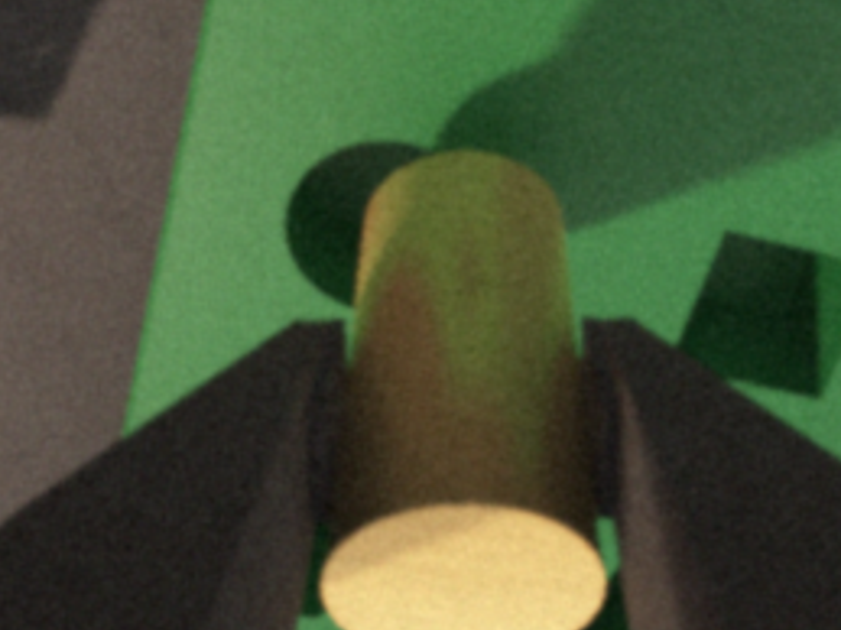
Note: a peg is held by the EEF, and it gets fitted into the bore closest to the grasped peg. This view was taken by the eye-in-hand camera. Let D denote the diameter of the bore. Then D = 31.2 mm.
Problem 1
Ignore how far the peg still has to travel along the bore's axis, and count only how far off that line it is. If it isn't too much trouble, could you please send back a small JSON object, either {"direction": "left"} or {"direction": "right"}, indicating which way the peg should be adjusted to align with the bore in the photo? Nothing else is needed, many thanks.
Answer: {"direction": "left"}

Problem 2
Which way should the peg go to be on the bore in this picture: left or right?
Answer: left

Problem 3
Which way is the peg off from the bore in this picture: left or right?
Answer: right

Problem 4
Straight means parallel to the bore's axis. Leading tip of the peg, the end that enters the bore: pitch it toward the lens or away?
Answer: Away

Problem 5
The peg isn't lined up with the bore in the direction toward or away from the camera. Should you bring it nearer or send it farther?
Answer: Farther

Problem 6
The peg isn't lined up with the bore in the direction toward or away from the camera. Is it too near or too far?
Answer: Too near
